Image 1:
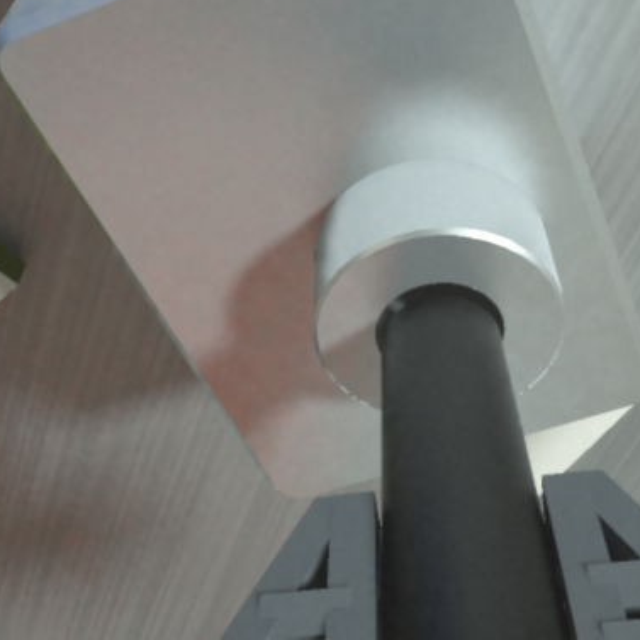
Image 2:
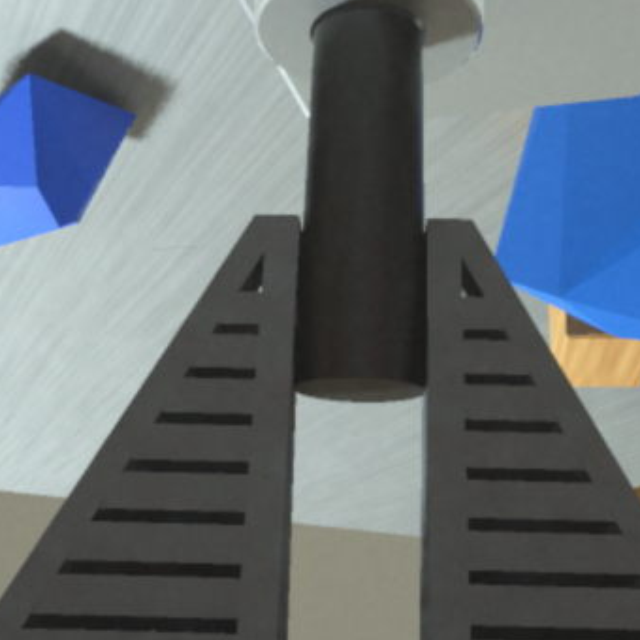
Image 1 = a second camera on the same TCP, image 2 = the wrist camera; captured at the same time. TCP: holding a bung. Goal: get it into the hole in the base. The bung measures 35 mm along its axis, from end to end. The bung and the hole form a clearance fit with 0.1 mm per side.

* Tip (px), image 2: (368, 36)
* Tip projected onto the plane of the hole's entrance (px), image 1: (440, 339)
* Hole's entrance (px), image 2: (368, 35)

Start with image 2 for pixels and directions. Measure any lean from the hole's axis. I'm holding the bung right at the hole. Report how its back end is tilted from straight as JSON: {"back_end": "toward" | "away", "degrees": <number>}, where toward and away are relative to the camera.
{"back_end": "away", "degrees": 5.9}

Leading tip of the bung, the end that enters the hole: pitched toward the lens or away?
Toward the lens
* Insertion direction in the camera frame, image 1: [-0.01, -0.52, 0.85]
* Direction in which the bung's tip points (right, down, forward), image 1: [0.00, -0.43, 0.90]
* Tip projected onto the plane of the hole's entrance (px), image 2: (368, 30)
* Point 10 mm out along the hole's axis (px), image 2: (365, 126)

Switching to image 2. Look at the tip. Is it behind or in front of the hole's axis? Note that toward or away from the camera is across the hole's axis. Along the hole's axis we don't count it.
In front

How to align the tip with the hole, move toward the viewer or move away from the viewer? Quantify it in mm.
Away, 0.8 mm

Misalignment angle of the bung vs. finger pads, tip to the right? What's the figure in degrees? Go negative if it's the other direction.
0.1
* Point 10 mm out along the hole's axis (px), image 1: (449, 420)
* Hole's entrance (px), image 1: (439, 332)
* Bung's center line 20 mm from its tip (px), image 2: (363, 234)
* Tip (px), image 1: (440, 345)
